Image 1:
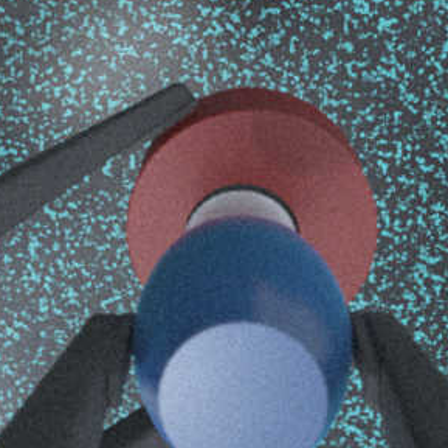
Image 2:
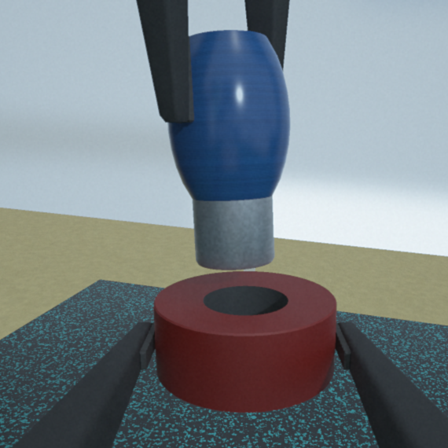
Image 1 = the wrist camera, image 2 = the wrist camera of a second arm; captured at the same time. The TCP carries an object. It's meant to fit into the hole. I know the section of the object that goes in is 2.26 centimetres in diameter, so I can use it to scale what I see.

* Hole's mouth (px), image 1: (241, 239)
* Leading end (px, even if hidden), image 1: (240, 244)
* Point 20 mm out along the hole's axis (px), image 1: (242, 280)
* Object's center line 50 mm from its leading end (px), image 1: (242, 366)
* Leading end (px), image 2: (235, 260)
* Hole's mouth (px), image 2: (245, 299)
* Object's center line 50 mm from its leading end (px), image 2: (227, 79)
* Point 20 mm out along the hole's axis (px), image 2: (245, 231)
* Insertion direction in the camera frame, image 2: [0.00, 0.98, 0.19]
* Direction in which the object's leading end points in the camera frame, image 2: [0.04, 0.99, 0.16]
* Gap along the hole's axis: 11.0 mm
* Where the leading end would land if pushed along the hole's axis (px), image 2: (235, 297)
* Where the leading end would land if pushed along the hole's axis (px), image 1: (240, 223)
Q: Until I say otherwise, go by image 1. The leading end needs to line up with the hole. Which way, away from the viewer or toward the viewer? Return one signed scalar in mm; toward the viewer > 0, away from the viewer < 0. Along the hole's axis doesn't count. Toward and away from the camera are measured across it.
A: -3.4
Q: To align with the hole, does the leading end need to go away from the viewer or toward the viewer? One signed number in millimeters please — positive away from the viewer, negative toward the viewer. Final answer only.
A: 3.4
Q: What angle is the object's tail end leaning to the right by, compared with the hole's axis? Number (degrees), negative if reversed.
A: 0.1
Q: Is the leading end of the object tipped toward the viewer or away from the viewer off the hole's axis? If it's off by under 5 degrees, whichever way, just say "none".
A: none
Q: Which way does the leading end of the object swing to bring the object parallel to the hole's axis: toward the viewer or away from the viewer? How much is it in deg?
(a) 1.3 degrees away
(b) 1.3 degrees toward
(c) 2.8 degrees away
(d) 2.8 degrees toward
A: d
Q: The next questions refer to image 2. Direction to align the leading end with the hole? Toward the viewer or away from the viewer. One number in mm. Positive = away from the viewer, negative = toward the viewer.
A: -1.7
